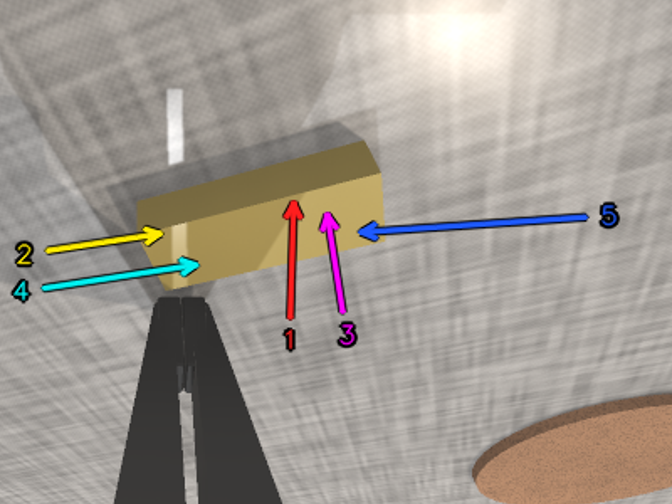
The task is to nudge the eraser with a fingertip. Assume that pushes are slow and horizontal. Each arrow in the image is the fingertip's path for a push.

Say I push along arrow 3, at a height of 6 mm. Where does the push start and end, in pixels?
From (342, 311) to (327, 215)

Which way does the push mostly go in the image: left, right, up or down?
up

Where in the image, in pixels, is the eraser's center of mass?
(258, 220)

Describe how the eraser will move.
It slides, and turns counterclockwise by about 25° (seen from above).
